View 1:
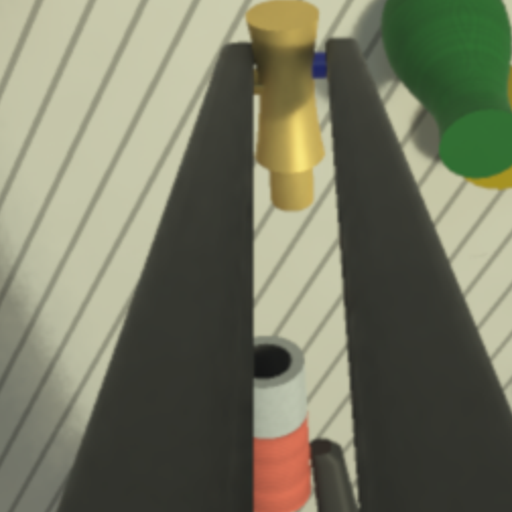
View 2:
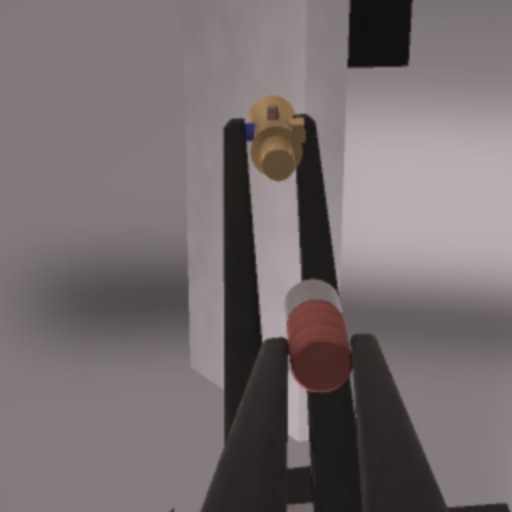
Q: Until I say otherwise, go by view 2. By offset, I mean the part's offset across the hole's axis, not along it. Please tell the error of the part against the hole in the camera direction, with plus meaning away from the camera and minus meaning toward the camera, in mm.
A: -24 mm

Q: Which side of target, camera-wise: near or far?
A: Near.

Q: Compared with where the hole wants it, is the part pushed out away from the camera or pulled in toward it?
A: Pulled in

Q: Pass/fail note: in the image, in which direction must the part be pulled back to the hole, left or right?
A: Right

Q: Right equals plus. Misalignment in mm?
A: -2 mm
